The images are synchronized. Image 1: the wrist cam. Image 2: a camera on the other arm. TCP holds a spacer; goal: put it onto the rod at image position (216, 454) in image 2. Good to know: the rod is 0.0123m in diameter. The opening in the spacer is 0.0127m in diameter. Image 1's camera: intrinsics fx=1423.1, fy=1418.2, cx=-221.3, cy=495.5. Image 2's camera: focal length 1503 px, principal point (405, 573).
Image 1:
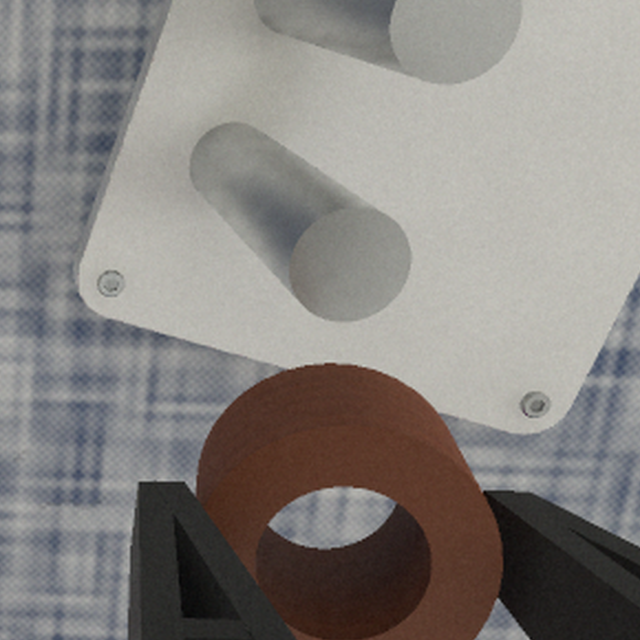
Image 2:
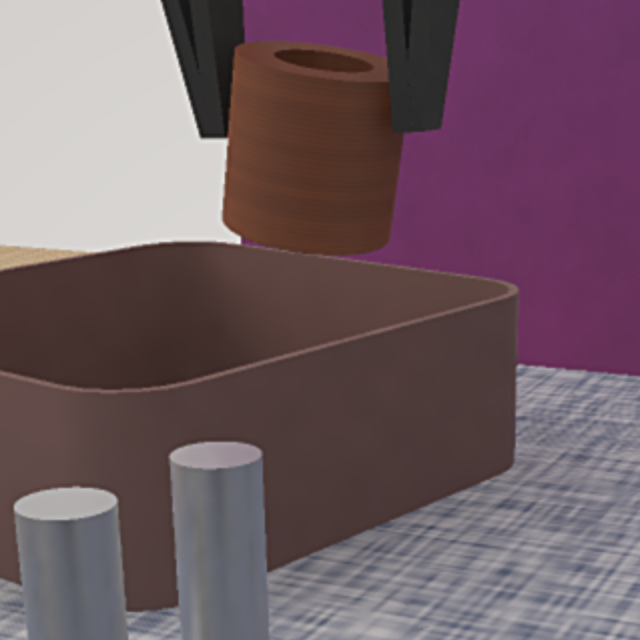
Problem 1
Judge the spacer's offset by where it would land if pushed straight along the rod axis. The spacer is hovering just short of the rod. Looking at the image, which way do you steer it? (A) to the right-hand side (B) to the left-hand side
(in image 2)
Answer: B
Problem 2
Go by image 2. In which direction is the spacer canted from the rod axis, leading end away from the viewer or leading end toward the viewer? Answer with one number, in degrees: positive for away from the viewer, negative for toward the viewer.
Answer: +8
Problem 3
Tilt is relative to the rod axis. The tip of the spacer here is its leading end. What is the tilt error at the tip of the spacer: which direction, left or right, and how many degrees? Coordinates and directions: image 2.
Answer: Left, 7°
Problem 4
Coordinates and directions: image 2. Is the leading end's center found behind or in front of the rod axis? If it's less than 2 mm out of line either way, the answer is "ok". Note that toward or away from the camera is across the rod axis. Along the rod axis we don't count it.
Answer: behind
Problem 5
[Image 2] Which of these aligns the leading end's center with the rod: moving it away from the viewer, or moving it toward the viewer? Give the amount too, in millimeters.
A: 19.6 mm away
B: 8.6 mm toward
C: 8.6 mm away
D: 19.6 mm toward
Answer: B
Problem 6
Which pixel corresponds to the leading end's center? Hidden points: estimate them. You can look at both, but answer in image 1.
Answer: (324, 482)
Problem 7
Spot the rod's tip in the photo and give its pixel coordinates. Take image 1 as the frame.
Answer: (349, 265)
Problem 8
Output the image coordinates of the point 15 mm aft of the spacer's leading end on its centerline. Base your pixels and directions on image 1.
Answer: (336, 537)
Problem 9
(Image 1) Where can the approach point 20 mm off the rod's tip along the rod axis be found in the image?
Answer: (405, 313)
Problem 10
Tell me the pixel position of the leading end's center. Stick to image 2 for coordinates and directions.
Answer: (306, 229)
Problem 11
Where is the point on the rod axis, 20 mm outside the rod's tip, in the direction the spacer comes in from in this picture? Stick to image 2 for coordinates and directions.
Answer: (208, 305)
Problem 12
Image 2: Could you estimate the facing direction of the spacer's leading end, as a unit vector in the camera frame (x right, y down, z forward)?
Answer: [-0.14, 0.87, 0.48]
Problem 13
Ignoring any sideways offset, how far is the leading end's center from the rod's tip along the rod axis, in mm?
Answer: 28.1 mm
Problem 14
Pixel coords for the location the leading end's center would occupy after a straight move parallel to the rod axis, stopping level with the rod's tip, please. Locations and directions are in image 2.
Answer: (311, 433)
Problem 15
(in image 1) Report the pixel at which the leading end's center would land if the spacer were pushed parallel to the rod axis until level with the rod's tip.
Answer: (263, 389)
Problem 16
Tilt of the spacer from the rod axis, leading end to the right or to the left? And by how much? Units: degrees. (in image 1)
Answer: 10° right
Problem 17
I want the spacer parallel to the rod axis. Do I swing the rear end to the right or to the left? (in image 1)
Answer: right
